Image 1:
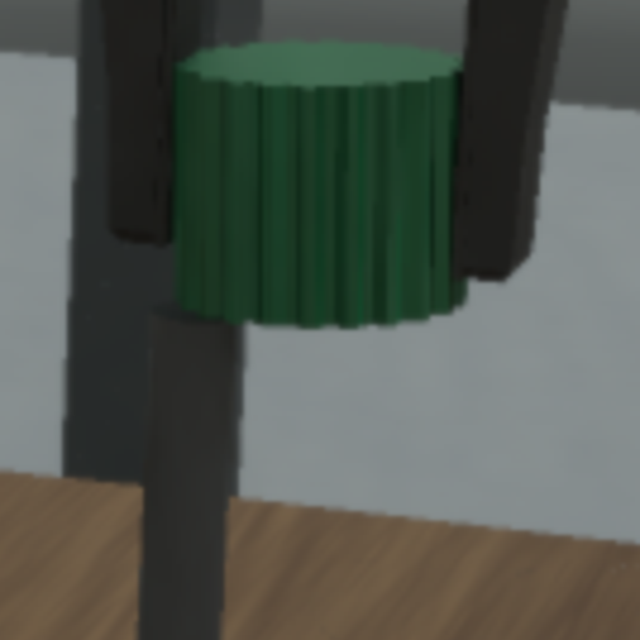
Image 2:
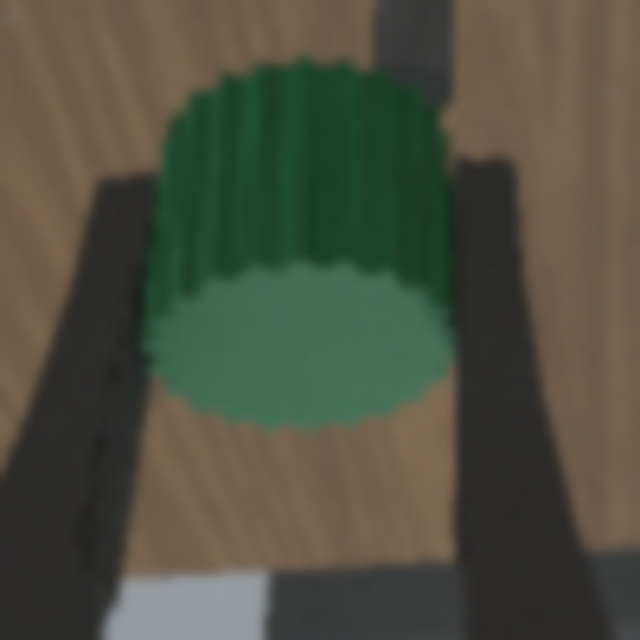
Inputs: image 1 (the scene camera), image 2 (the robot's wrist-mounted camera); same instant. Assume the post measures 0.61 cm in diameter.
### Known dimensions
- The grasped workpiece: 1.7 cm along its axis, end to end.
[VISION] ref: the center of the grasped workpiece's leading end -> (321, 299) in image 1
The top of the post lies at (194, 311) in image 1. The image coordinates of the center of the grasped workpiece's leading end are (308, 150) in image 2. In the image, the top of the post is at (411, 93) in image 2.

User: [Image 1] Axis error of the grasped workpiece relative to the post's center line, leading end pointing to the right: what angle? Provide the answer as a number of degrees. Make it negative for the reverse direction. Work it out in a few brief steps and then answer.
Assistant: Leading end at (321, 299)
10 mm back along its center line: (321, 160)
If it were straight, that would be at (328, 161)
The difference has a component of 6.9 px to the left
At about 14.18 px/mm, that's 6.9 / 14.18 = 0.5 mm
Its tail end leans asin(0.5 / 10) = 3° that way, so its leading end points to the right
So: +3

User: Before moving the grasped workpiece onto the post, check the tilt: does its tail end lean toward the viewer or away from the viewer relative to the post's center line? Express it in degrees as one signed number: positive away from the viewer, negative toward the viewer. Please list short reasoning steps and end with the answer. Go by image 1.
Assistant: Leading end at (321, 299)
10 mm back along its center line: (321, 160)
If it were straight, that would be at (328, 161)
The difference has a component of 0.9 px away from the viewer
At about 2.96 px/mm, that's 0.9 / 2.96 = 0.3 mm
Its tail end leans asin(0.3 / 10) = 2° that way, so its leading end points toward the viewer
So: +2

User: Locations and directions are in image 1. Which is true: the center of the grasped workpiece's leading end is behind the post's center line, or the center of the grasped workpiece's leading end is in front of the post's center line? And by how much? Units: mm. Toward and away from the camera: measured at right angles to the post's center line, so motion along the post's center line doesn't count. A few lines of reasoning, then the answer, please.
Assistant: Image 1: leading end at (321, 299), post at (194, 311)
Image 2: leading end at (308, 150), post at (411, 93)
Let g be the gap along the axis, d the offset away from image 1's camera, and s the offset to the right in image 1
s ≈ 8.9 mm
In image 1 it looks 1.3 mm out along the axis: 0.97 g + 0.24 d = 1.3
In image 2 it looks 4.3 mm out along the axis: 0.75 g + 0.61 d + 0.24 s = 4.3
Solving: g = 0.7 mm, d = 2.7 mm
So: 2.7 mm behind
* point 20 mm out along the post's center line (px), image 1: (207, 33)
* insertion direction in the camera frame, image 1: [-0.04, 0.97, 0.24]
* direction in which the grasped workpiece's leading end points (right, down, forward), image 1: [0.01, 0.98, 0.21]
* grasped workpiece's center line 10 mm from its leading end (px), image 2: (306, 264)
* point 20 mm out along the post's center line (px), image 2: (403, 334)
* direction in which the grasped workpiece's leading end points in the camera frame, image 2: [-0.10, -0.72, 0.68]
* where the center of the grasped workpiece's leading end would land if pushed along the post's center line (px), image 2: (308, 142)
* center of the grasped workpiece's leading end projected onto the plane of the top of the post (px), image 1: (320, 309)
